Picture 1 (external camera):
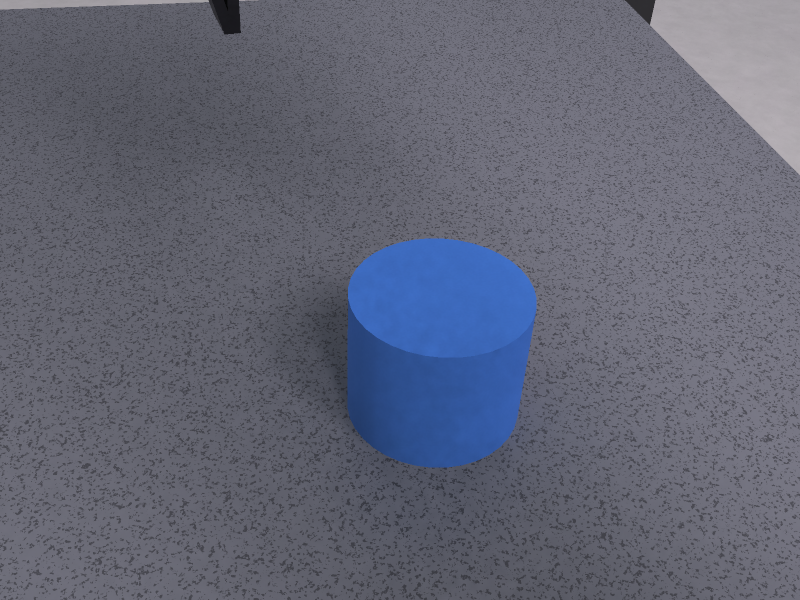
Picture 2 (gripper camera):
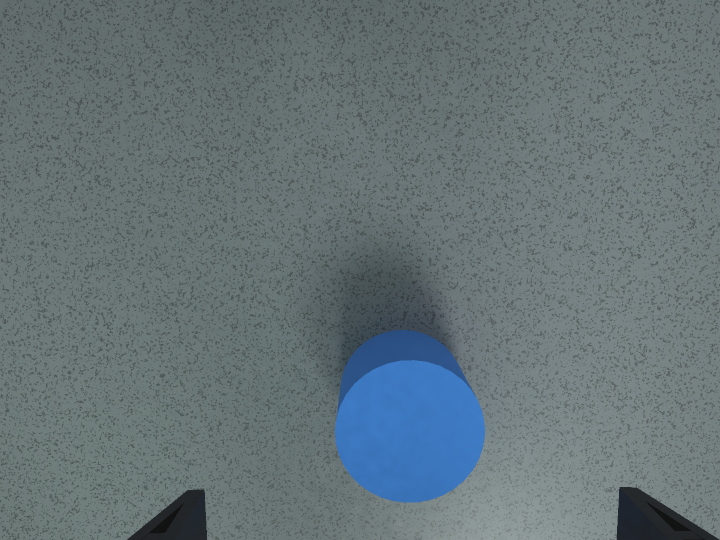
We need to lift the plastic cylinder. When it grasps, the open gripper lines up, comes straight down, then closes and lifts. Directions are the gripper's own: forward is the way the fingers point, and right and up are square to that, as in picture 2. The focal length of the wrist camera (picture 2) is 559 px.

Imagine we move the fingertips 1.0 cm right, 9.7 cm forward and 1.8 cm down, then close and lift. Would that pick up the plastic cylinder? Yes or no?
Yes

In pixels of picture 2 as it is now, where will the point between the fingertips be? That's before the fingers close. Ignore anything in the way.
(415, 421)
